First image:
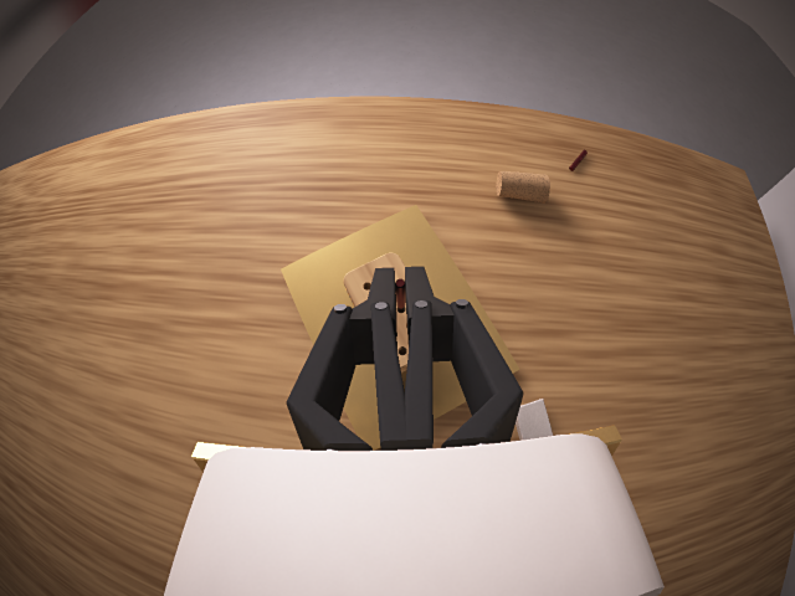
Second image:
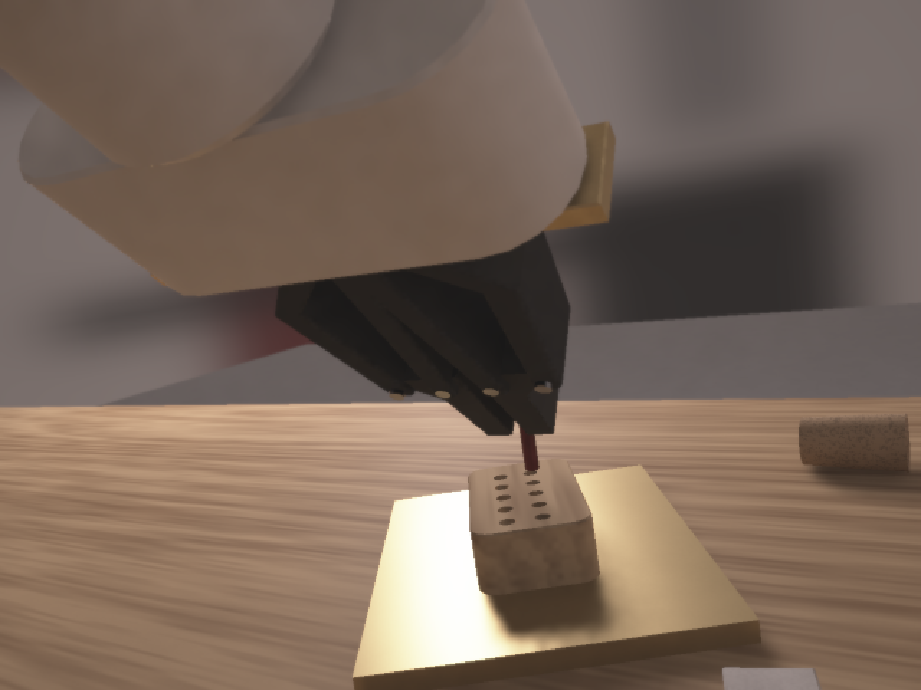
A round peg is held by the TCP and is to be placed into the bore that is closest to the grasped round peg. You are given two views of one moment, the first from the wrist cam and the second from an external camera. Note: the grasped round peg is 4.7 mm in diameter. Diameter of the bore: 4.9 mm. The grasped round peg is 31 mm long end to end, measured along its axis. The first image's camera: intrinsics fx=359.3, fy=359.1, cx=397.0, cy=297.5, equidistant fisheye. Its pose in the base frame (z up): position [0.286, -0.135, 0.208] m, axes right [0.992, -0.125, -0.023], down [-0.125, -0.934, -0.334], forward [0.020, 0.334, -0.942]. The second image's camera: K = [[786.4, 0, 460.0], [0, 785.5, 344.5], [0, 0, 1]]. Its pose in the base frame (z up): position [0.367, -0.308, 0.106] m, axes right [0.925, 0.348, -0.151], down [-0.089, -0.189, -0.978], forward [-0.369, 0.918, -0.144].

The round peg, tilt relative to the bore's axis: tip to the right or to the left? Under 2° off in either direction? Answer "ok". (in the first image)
ok
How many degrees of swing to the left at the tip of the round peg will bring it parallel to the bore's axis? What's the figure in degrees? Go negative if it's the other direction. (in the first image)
0
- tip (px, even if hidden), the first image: [401, 304]
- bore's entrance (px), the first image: [401, 309]
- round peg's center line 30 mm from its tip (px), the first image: [400, 283]
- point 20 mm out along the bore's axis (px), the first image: [400, 296]
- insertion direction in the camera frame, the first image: [0.02, 0.33, 0.94]
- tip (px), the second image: [532, 469]
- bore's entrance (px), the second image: [535, 493]
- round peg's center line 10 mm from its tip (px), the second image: [528, 440]
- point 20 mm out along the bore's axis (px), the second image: [527, 433]
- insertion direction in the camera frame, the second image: [0.15, 0.98, 0.14]
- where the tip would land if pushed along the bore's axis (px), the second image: [535, 493]
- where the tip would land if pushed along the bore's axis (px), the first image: [401, 309]
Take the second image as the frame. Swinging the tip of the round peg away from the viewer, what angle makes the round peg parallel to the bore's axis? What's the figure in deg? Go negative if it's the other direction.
0
